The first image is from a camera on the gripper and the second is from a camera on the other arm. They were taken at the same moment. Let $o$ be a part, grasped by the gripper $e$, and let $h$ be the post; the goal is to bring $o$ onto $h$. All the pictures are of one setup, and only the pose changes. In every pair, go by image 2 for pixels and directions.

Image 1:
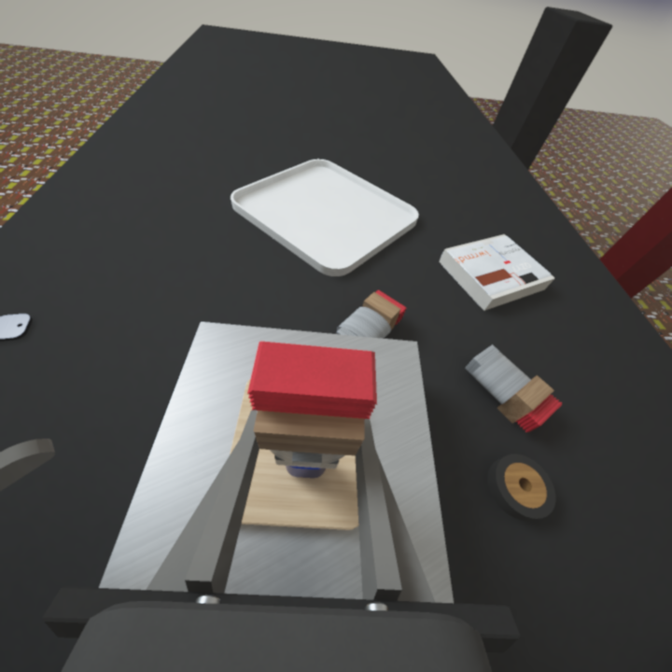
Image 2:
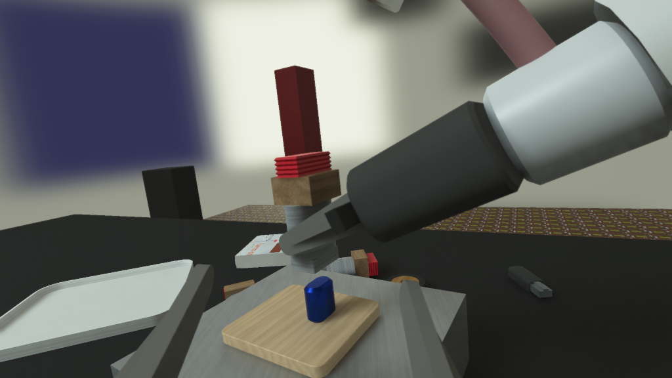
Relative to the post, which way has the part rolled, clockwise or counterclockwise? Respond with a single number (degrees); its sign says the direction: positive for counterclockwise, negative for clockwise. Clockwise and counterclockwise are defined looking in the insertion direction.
0
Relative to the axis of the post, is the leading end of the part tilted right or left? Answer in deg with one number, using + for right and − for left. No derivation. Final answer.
0
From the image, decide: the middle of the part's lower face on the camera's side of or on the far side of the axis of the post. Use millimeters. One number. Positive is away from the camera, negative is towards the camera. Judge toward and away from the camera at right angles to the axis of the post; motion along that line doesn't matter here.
0
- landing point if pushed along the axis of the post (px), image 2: (318, 281)

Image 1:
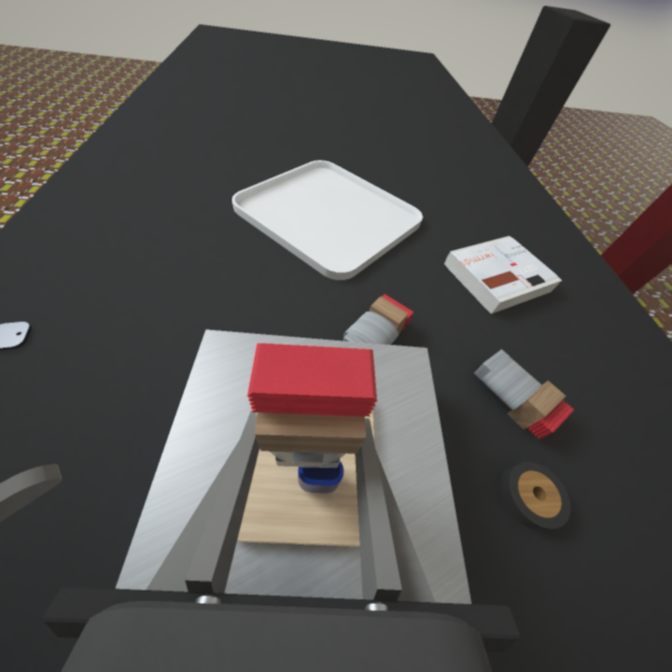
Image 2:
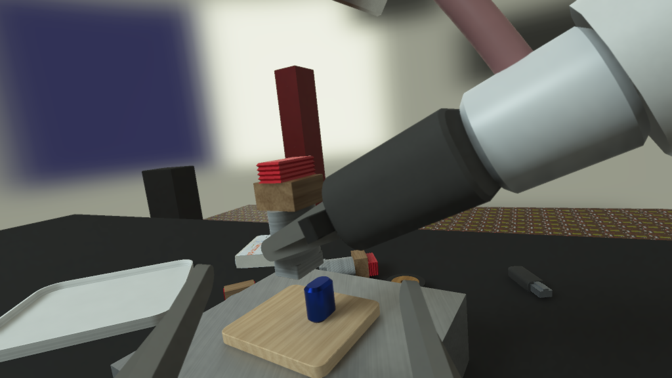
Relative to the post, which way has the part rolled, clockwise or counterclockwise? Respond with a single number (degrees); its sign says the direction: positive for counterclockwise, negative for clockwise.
2
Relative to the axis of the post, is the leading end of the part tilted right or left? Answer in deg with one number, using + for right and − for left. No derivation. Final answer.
0
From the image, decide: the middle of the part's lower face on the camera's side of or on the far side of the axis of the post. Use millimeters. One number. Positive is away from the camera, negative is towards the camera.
-1
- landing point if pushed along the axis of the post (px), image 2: (302, 284)

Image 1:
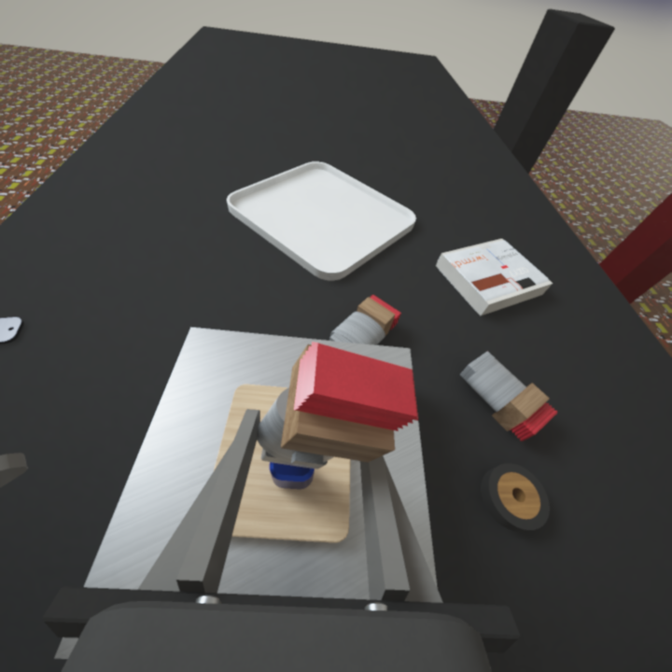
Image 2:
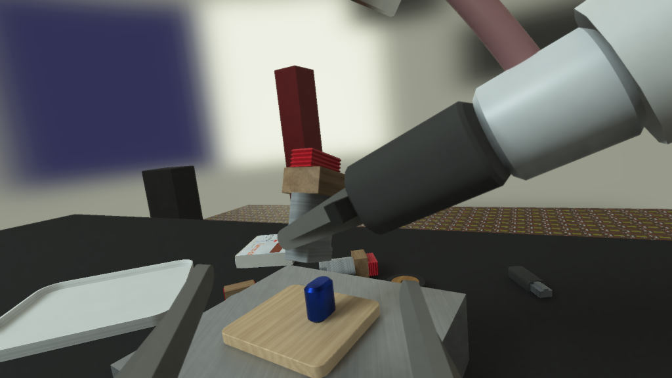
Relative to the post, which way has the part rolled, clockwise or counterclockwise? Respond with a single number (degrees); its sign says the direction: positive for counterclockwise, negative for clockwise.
0
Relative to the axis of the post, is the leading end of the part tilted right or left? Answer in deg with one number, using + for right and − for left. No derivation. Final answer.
-12
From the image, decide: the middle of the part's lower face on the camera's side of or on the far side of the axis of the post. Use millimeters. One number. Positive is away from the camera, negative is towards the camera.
4
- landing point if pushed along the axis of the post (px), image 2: (311, 280)

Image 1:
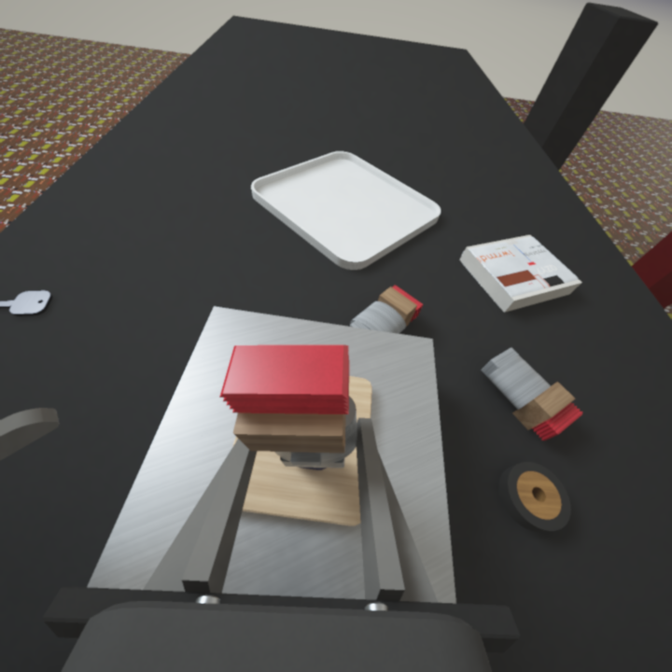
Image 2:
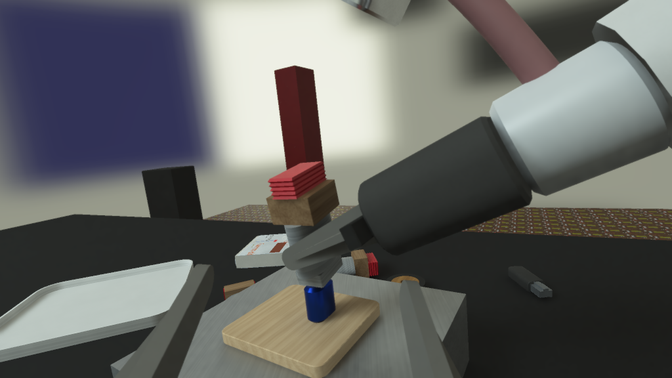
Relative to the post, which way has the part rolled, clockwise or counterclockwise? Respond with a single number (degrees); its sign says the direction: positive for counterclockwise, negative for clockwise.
4
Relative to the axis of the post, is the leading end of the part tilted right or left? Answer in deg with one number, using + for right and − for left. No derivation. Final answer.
6
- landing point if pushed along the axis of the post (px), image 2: (322, 281)

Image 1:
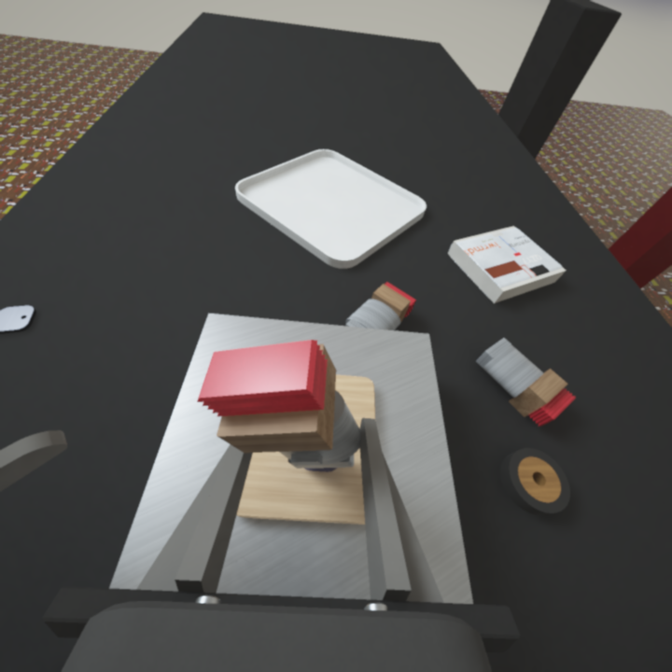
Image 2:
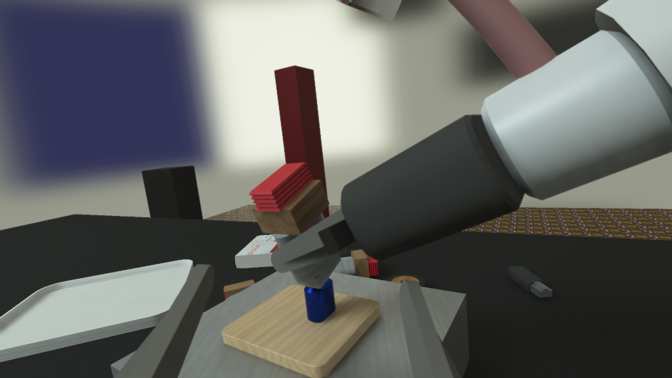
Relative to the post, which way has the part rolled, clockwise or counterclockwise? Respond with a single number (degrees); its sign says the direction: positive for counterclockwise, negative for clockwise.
0
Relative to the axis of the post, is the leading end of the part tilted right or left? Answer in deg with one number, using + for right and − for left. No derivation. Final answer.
14
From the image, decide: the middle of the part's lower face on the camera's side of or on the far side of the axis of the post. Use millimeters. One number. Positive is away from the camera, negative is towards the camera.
0
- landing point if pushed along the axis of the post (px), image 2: (321, 281)
